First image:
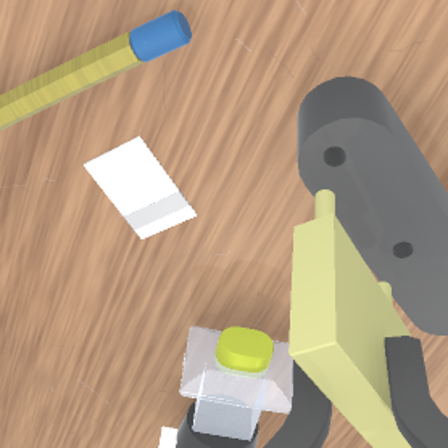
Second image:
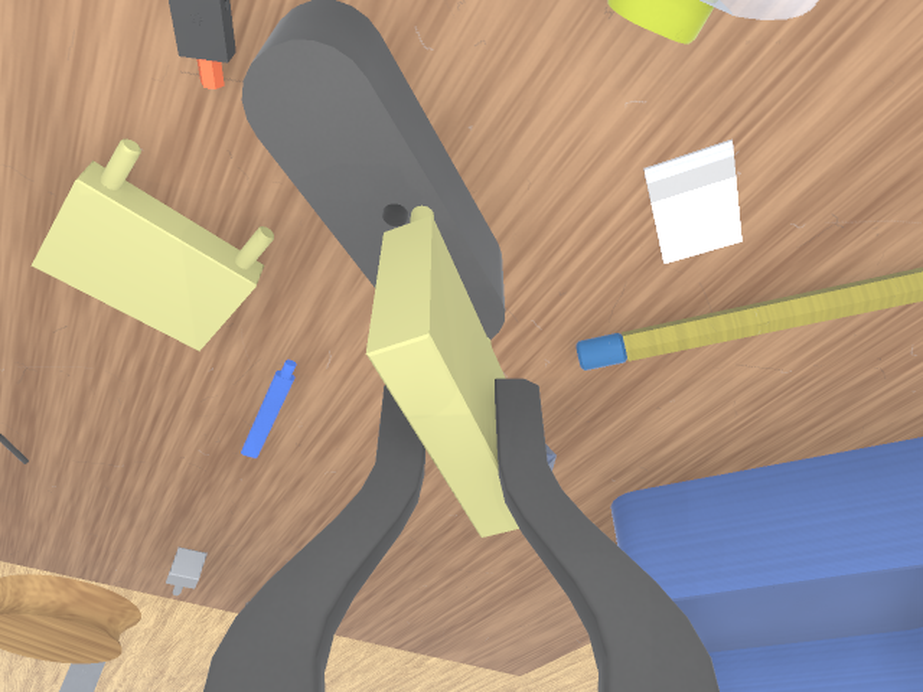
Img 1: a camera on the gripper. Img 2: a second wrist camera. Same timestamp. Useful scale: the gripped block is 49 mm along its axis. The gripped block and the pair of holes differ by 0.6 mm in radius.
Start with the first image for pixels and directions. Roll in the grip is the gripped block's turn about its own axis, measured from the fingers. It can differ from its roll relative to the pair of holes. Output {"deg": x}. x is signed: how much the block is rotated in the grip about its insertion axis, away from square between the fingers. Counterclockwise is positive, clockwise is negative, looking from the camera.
{"deg": 21}
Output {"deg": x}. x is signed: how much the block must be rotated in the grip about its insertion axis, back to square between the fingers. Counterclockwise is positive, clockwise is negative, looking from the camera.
{"deg": -21}
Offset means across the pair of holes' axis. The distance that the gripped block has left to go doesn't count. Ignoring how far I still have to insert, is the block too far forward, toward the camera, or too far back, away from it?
It's too far back.
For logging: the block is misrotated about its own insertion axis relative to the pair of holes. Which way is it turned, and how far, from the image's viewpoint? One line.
clockwise 6 degrees
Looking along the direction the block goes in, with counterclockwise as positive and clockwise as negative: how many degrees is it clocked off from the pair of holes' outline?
-6°
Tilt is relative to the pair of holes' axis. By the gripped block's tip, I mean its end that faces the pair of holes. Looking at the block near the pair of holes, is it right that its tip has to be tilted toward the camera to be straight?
No
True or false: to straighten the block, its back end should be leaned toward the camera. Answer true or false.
true
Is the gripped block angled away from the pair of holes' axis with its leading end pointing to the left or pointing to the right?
Right
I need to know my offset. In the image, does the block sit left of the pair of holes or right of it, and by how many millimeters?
Left of it, 5.1 mm
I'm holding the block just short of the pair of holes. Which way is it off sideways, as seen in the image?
Left.
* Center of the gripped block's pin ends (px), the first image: x=355, y=243
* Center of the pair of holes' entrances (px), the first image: x=370, y=205
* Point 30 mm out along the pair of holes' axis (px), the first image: x=382, y=283
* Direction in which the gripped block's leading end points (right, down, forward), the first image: [0.02, -0.58, 0.82]
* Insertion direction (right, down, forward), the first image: [-0.01, -0.49, 0.87]
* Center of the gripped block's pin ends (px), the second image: x=454, y=283
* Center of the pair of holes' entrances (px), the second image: x=434, y=273
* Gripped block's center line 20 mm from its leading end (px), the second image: x=455, y=339
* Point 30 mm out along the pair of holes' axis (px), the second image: x=428, y=365
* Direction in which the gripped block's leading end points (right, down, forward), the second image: [-0.03, -0.63, 0.78]
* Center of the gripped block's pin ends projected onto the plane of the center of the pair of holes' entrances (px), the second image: x=454, y=257
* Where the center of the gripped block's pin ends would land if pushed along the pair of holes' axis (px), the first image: x=352, y=221
